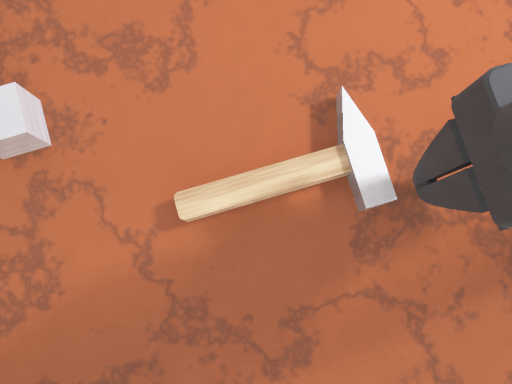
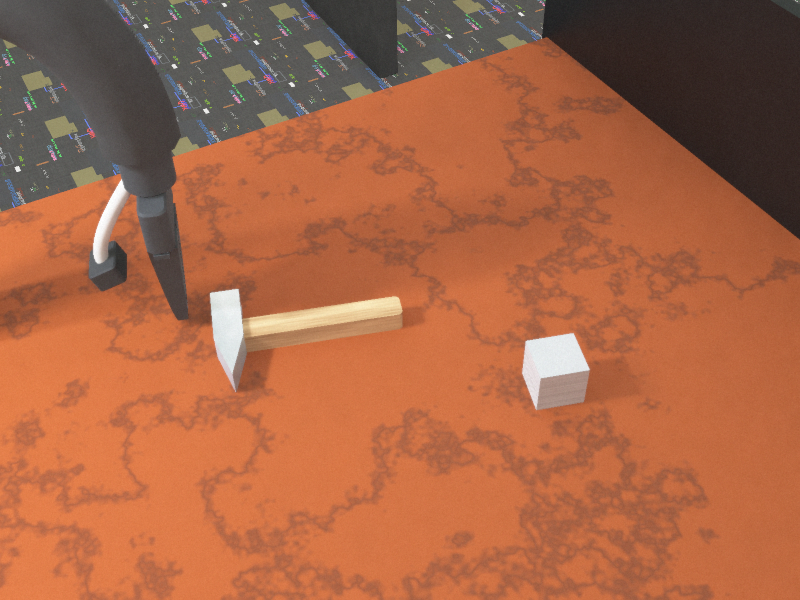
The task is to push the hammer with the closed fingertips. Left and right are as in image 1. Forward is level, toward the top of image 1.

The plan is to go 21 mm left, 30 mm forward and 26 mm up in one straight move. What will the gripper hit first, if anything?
Nothing
